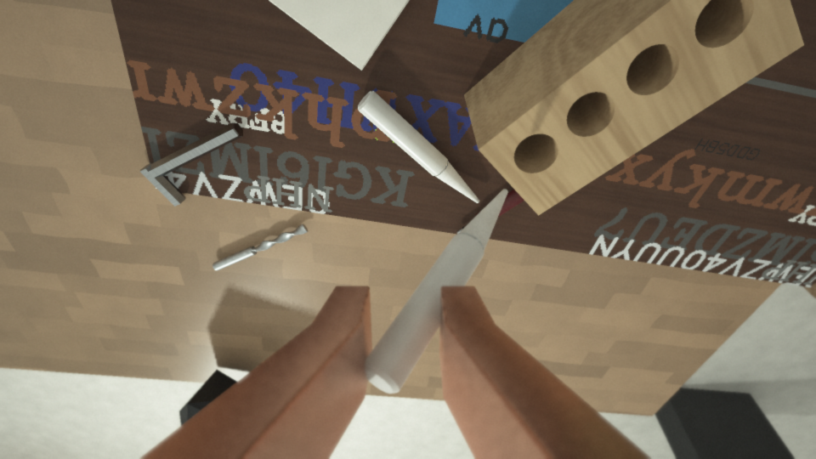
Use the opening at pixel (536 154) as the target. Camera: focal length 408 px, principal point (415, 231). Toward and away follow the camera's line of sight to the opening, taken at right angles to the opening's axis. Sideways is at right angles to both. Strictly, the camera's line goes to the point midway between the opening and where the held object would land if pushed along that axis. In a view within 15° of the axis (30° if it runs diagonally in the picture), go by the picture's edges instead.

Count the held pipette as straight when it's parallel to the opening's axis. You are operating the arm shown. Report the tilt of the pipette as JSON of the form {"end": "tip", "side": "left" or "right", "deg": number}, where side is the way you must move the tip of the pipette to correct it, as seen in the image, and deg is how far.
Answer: {"end": "tip", "side": "left", "deg": 32}
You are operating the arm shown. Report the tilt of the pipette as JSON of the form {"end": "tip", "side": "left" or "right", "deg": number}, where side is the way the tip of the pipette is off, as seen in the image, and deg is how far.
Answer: {"end": "tip", "side": "right", "deg": 32}
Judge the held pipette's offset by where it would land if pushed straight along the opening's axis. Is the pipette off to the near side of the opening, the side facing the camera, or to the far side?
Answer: far
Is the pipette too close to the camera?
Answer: No.
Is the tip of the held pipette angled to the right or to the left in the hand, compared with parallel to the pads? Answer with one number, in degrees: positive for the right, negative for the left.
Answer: 31
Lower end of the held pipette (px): (505, 191)
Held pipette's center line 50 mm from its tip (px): (429, 304)
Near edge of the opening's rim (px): (529, 136)
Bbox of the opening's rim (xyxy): [514, 133, 558, 173]
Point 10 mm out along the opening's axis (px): (543, 169)
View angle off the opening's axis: 31°
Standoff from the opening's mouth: 9 mm
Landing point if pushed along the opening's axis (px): (500, 177)
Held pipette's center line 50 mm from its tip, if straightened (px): (542, 308)
